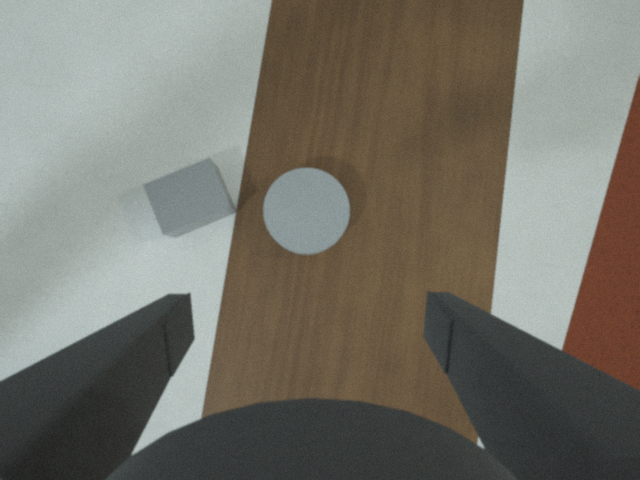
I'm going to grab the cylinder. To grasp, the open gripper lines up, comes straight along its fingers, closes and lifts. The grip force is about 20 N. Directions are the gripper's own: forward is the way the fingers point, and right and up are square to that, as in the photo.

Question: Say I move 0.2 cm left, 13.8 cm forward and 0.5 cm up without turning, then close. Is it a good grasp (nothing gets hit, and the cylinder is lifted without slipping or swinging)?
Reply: No

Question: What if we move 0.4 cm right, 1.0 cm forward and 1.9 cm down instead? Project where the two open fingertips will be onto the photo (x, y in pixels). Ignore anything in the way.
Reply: (216, 350) and (422, 348)

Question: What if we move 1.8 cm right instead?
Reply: (247, 315) and (477, 313)

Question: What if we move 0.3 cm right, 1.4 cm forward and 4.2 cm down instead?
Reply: (221, 396) and (413, 393)

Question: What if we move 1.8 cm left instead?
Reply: (136, 316) and (370, 314)

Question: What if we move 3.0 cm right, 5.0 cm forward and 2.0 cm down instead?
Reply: (293, 305) and (452, 303)

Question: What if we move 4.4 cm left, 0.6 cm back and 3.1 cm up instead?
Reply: (20, 228) and (288, 227)

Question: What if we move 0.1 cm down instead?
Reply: (193, 317) and (424, 315)
